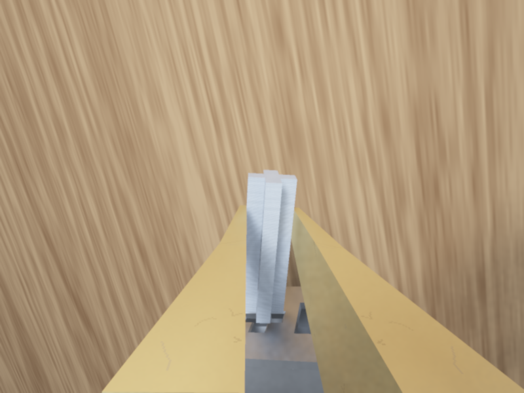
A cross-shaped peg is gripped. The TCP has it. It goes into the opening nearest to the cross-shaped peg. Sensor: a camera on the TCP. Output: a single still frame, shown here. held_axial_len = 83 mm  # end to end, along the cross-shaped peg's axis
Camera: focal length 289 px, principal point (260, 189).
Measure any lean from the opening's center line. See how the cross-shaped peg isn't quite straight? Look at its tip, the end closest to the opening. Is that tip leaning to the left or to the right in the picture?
Left
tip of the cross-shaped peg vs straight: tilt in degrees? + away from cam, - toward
+8°
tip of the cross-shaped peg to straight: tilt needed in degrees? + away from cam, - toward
-8°
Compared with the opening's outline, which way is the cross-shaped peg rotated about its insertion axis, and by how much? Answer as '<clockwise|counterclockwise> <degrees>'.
counterclockwise 16
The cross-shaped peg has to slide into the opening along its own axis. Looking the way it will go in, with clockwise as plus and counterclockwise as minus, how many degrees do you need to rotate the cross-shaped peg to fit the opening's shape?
+16°
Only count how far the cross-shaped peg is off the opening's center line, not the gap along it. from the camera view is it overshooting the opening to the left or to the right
to the right
